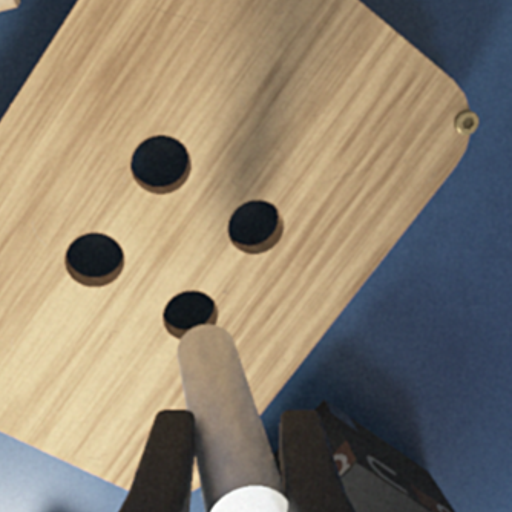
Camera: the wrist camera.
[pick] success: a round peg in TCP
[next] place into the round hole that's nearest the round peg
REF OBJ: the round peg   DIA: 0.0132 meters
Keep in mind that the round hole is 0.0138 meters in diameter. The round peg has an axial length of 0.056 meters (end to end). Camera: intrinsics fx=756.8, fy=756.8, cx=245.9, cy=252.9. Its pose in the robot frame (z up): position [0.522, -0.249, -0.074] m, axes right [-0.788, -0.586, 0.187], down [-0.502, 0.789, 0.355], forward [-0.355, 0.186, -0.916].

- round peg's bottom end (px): (206, 351)
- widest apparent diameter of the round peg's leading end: 59 px
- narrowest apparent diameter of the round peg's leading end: 52 px
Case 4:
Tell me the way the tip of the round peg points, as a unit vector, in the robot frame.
[-0.02, -0.01, -1.00]
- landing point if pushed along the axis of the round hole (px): (195, 314)
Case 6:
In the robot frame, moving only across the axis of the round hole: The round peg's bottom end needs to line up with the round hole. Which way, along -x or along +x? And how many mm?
+x, 1 mm
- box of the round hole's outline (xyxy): [162, 290, 218, 340]
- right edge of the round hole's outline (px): (217, 308)
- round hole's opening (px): (190, 315)
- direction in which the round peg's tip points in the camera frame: [-0.17, -0.35, 0.92]
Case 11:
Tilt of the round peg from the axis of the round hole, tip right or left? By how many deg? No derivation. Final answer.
right, 1 deg
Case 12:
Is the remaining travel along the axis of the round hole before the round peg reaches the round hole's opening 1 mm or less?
no
